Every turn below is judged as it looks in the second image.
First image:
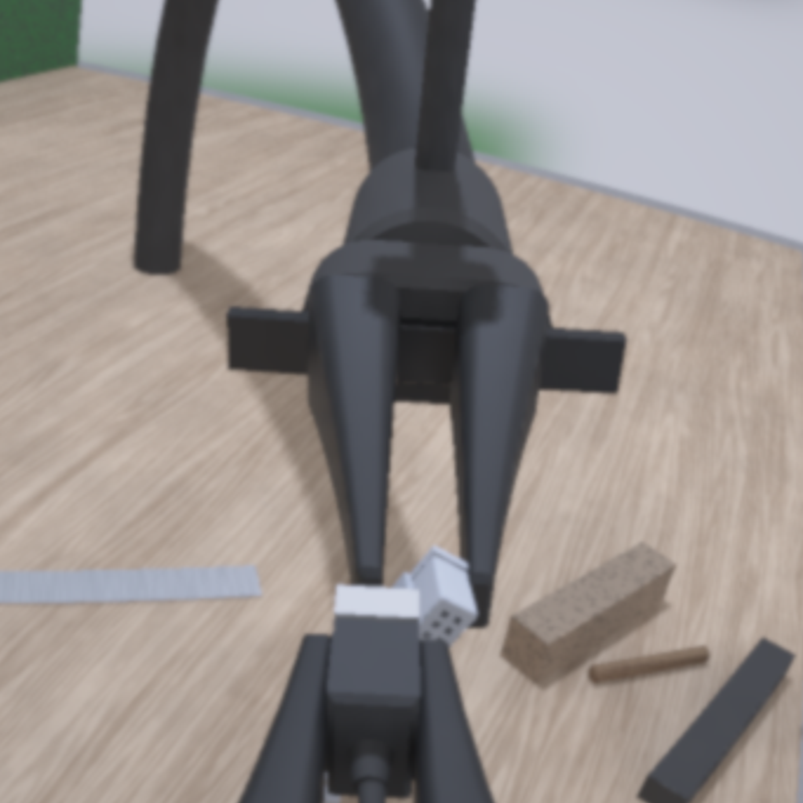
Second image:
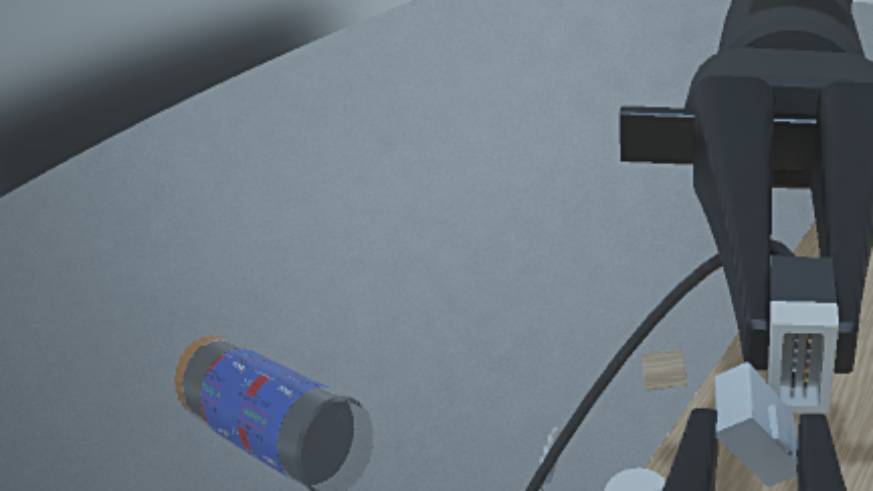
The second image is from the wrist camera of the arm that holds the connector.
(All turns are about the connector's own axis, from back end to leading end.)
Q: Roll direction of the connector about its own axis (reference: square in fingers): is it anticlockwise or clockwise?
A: anticlockwise
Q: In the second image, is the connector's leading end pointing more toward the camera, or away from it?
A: away
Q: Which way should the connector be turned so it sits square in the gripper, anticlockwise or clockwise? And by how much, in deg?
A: clockwise, 32°
